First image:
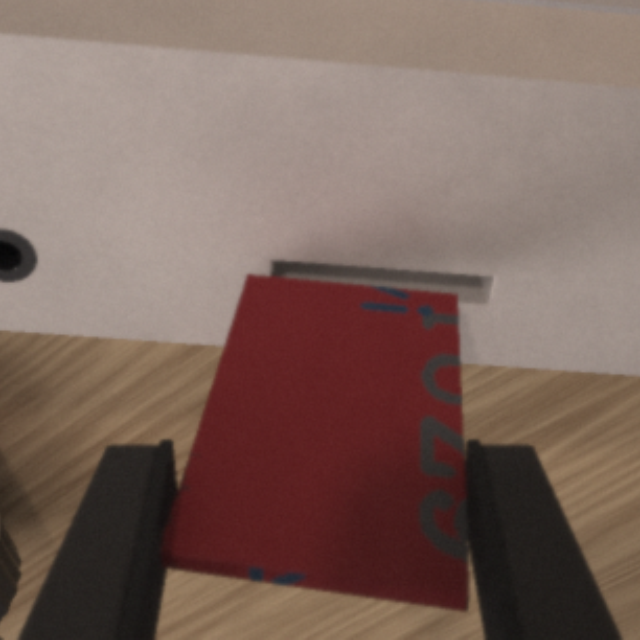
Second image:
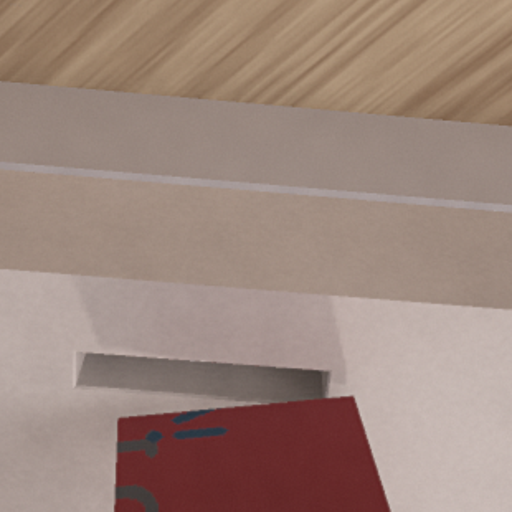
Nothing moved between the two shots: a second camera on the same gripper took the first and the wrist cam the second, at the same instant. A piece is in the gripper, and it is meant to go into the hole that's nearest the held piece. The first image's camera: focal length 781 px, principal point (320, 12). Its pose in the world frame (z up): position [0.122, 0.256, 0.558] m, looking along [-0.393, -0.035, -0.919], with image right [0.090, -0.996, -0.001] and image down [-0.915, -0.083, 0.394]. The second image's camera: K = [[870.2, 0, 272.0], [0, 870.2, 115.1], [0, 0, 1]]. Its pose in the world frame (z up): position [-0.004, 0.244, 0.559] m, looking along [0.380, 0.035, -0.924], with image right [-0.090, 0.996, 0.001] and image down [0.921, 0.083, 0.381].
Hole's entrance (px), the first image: (382, 284)
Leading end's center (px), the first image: (350, 289)
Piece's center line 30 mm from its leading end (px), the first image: (313, 555)
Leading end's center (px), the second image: (237, 413)
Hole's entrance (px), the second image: (201, 379)
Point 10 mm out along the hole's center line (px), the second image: (193, 450)
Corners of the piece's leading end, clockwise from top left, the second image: (117, 416), (353, 394), (352, 410), (119, 432)
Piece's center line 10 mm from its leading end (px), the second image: (248, 490)
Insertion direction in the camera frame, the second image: [0.00, -0.38, 0.92]
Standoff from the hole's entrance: 2.9 mm
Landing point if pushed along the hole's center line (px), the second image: (238, 393)
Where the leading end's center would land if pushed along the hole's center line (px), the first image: (350, 272)
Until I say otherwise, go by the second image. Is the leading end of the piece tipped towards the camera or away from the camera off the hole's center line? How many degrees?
0°
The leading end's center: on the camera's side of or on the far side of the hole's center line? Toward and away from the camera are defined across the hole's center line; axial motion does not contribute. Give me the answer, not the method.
Far side
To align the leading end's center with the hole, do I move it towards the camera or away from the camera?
Towards
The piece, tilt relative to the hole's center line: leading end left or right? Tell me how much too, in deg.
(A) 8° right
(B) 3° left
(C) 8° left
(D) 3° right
C
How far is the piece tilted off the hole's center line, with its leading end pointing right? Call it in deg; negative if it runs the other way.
-8
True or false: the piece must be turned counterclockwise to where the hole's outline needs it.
False
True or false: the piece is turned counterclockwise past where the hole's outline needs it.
True
